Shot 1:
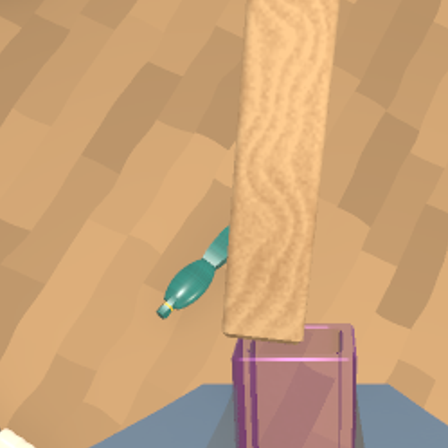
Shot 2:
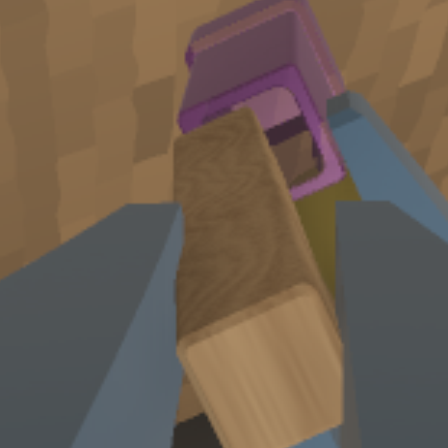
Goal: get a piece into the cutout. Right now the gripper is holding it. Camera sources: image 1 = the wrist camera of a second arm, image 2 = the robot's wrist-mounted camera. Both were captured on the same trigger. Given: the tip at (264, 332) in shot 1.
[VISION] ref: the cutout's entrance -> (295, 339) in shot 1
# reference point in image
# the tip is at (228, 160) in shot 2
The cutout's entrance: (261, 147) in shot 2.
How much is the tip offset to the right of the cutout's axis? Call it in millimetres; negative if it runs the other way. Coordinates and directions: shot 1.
-4.4
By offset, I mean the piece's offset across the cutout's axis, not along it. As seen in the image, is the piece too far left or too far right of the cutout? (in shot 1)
Too far left
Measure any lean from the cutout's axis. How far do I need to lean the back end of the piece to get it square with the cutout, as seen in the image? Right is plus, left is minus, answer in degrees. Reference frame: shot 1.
-7°
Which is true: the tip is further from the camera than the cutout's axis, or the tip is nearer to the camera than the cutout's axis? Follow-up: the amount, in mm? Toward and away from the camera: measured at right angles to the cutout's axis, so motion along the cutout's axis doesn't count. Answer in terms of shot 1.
0.7 mm further
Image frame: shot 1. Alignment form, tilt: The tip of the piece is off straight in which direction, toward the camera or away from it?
The tip is off straight by 2° toward the camera.
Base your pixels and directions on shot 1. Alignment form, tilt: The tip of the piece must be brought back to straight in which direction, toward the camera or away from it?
The tip must be brought back 2° away from the camera.
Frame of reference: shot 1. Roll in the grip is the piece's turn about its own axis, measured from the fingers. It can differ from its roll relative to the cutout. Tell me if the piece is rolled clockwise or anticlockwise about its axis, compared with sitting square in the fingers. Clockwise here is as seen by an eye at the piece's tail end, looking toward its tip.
anticlockwise
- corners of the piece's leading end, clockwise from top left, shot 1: (233, 320), (300, 327), (297, 345), (225, 336)
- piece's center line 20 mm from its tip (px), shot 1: (277, 186)
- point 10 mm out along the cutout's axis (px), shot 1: (294, 269)
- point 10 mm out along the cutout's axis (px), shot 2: (260, 170)
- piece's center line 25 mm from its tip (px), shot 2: (237, 207)
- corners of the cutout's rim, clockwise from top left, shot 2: (195, 123), (286, 82), (327, 171), (237, 210)
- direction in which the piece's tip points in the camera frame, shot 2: [-0.07, -0.26, 0.96]
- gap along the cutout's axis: 0.9 mm
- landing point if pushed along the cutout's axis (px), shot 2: (228, 158)
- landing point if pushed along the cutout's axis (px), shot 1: (264, 338)
